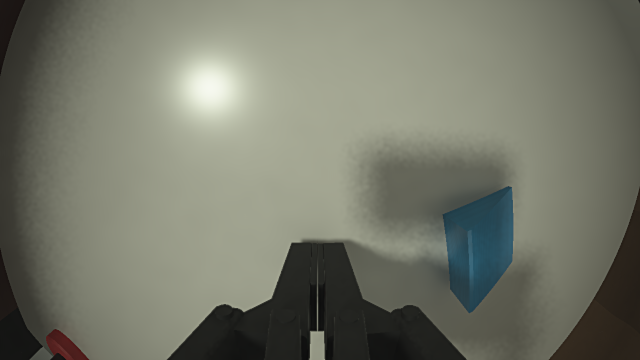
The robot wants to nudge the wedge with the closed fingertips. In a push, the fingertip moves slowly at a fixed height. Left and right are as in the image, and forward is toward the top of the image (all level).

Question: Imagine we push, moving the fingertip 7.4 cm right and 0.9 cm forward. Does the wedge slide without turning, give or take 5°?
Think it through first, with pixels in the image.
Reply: The push goes from (317, 265) to (474, 237).
In the image, it goes mostly right.
The center of mass is at (481, 250).
The push's line passes above the center of mass.
Pushing right, above the center of mass, turns it clockwise.
Answer: No

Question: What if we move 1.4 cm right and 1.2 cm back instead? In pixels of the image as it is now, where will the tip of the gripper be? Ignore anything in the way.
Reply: (349, 287)
